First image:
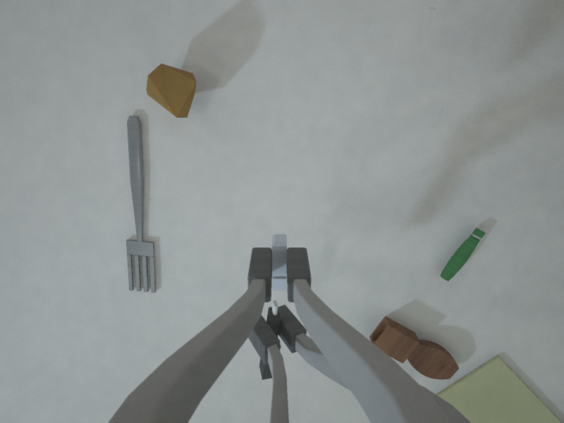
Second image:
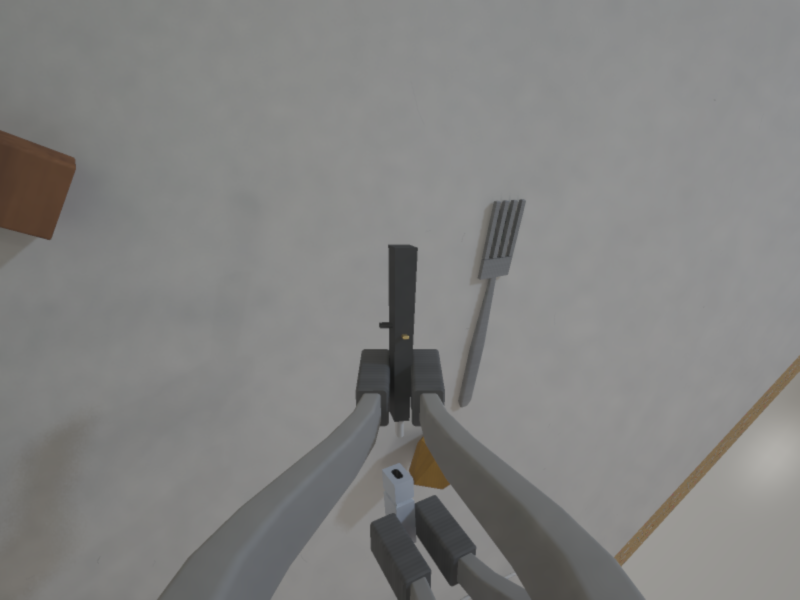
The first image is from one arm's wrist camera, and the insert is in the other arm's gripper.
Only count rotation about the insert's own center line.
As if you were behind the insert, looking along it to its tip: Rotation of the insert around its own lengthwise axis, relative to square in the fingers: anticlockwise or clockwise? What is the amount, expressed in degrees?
14° anticlockwise

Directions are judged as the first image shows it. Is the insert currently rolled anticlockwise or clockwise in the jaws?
Clockwise
